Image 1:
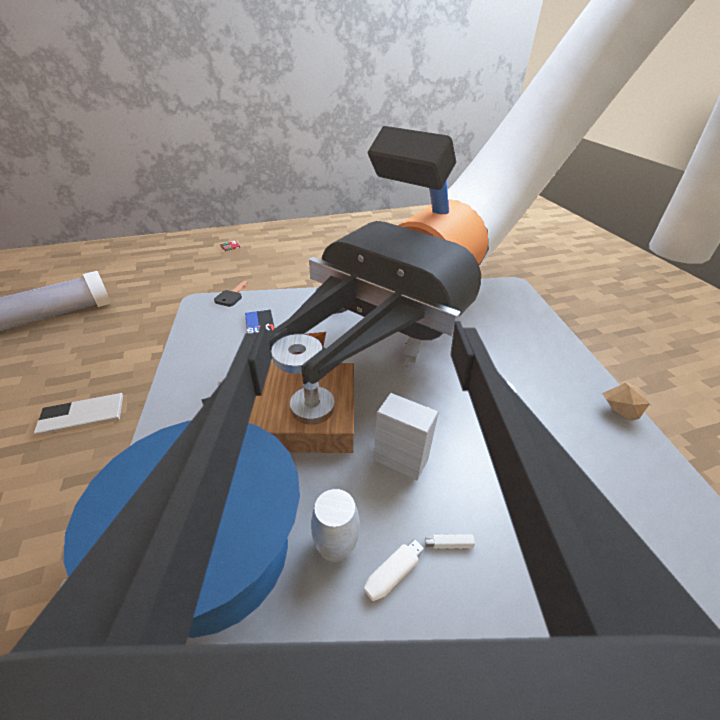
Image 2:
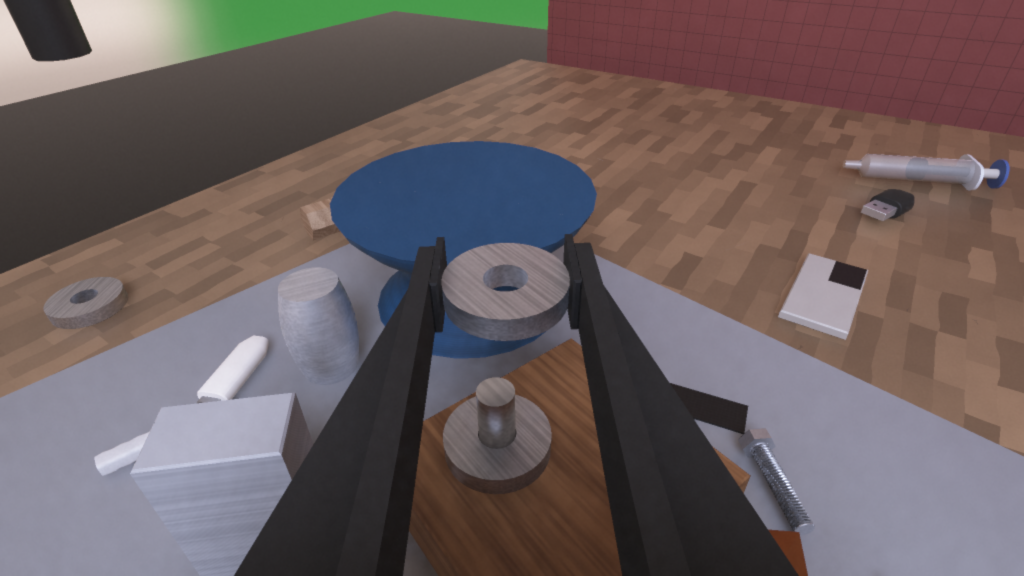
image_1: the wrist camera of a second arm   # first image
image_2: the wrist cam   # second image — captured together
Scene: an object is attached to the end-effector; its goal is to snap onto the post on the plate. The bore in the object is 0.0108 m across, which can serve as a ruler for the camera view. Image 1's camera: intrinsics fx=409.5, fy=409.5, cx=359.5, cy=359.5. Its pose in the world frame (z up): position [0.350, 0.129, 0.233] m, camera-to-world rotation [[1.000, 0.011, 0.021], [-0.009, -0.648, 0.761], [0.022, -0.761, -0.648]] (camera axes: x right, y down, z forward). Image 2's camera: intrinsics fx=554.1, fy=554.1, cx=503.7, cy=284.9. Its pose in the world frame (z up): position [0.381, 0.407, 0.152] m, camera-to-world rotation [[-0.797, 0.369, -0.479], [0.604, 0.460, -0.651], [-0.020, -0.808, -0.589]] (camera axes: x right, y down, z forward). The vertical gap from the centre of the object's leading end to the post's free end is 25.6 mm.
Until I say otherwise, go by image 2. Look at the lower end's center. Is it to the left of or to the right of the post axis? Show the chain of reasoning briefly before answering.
Lower end at (505, 299), post at (495, 391)
Gap along the axis ≈ 25.6 mm
Pushed straight on, it lands at (507, 374)
Its miss has a component of 12.7 px to the right
Scale that way ≈ 3.76 px/mm
Offset = 12.7 / 3.76 = 3.4 mm
Final answer: right
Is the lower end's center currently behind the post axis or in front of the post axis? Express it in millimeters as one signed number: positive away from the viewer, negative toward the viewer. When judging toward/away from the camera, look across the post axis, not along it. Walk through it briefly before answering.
Image 2: lower end at (505, 299), post at (495, 391)
Image 1: lower end at (297, 357), post at (310, 384)
Let g be the gap along the axis, d the offset away from image 2's camera, and s the offset to the right in image 2
s ≈ 3.4 mm
In image 2 it looks 21.9 mm out along the axis: 0.68 g + 0.73 d - 0.01 s = 21.9
In image 1 it looks 17.0 mm out along the axis: 0.72 g - 0.5 d + 0.47 s = 17.0
Solving: g = 25.7 mm, d = 6.1 mm
Final answer: +6.1
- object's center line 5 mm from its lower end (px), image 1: (297, 351)
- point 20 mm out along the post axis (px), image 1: (309, 361)
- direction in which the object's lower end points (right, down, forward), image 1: [-0.03, 0.77, 0.64]
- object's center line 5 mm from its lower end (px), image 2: (505, 282)
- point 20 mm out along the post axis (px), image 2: (493, 333)
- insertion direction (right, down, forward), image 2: [0.02, 0.81, 0.59]
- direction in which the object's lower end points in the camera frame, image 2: [0.02, 0.80, 0.60]
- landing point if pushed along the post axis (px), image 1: (300, 387)
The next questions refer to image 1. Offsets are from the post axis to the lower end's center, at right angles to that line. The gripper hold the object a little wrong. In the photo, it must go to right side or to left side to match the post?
Right side
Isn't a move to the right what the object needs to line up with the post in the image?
Yes
